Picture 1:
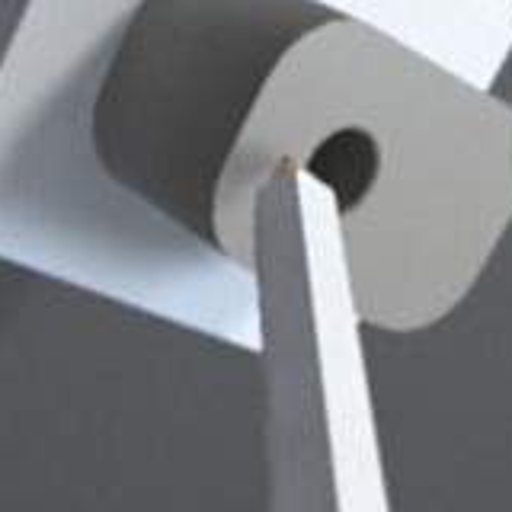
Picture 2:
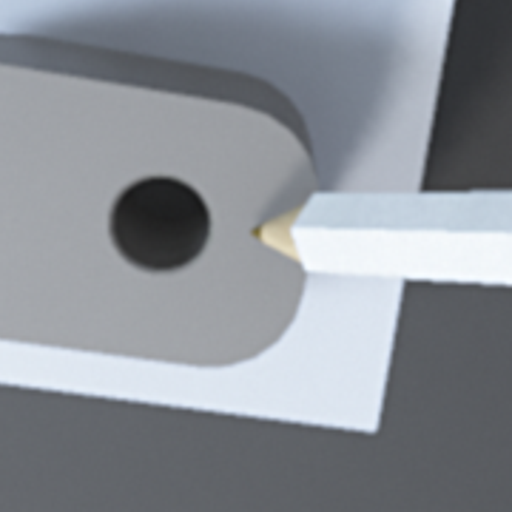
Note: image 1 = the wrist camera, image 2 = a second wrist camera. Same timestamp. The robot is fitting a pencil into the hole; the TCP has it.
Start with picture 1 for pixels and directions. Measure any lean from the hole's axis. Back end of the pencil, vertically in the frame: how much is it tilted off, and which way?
16°, down
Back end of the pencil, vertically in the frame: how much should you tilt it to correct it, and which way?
16°, up
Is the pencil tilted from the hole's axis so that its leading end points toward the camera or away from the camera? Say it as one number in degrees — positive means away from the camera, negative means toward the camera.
29
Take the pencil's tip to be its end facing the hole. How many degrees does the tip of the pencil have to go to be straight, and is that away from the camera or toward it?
29°, toward the camera
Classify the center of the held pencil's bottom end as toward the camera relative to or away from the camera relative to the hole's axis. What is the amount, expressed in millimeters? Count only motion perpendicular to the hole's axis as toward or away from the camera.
Toward, 10.7 mm
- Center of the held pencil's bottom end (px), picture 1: (286, 158)
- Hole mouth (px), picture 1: (340, 174)
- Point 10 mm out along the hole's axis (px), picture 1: (388, 202)
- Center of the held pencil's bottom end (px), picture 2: (254, 232)
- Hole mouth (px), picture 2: (161, 224)
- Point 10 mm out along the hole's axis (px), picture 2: (156, 242)
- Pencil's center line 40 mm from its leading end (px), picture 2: (453, 237)
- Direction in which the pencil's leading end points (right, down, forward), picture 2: [-0.66, -0.05, 0.75]
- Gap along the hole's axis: 1.5 mm
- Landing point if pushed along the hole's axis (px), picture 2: (254, 229)
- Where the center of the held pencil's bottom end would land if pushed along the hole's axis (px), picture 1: (279, 154)
